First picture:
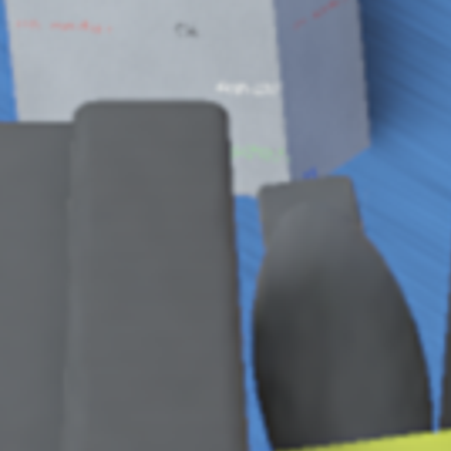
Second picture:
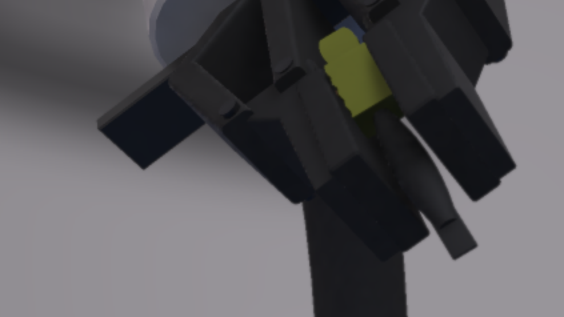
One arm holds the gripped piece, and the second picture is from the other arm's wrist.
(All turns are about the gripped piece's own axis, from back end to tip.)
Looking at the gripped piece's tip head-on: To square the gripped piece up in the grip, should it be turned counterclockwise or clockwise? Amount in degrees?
Counterclockwise, 7.9 degrees
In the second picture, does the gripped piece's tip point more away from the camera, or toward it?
Toward
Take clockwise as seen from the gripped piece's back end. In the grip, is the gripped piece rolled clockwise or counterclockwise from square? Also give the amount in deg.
Counterclockwise, 7.9 degrees
